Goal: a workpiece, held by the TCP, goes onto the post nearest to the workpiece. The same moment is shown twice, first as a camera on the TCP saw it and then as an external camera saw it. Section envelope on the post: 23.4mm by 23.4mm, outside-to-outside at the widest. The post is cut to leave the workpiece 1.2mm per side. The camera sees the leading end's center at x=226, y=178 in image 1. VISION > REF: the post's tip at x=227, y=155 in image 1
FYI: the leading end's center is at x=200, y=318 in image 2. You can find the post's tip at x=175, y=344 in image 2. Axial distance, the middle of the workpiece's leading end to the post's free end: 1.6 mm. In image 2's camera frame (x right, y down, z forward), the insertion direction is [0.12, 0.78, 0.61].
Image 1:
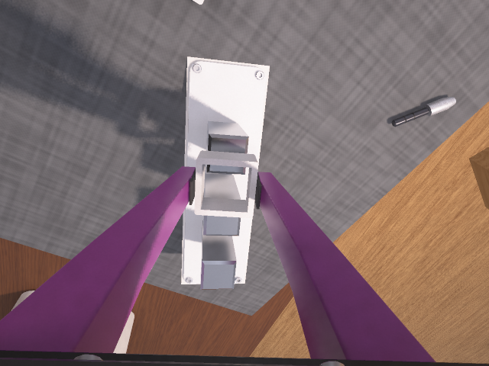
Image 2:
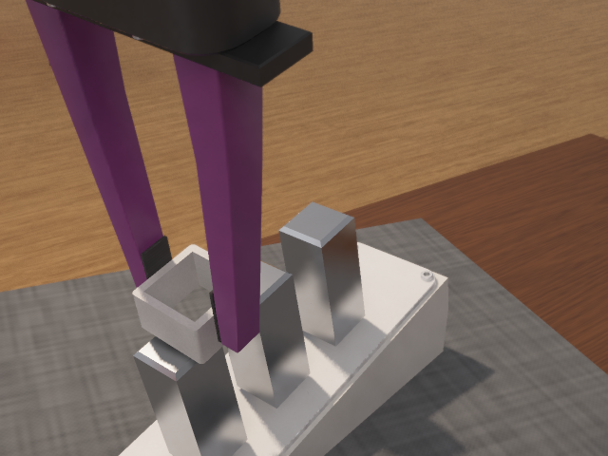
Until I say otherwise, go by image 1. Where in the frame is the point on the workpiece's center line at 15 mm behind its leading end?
x=225, y=187
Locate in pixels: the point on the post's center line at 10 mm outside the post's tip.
x=229, y=159
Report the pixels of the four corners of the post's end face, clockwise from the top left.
x=211, y=137, x=246, y=139, x=242, y=172, x=209, y=170
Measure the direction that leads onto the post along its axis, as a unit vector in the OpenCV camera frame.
[-0.13, -0.33, 0.94]
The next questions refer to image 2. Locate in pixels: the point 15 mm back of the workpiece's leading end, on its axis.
x=194, y=291
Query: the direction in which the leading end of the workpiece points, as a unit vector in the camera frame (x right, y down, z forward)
[0.05, 0.75, 0.66]
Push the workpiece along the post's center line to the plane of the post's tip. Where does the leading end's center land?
x=201, y=322
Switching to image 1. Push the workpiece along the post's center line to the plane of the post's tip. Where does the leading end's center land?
x=226, y=177
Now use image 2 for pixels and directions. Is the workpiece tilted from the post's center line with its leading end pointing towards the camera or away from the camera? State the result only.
Away
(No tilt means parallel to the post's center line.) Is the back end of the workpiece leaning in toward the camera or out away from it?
toward
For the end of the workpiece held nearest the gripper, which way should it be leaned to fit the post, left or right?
left
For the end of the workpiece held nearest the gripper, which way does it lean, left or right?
right
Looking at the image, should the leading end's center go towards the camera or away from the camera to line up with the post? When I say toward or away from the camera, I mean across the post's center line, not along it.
Towards
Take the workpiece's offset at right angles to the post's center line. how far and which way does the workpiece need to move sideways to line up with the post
11 mm left
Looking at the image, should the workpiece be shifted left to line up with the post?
Yes
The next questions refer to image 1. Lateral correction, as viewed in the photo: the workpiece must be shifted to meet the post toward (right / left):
Right
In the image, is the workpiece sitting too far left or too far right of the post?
Left
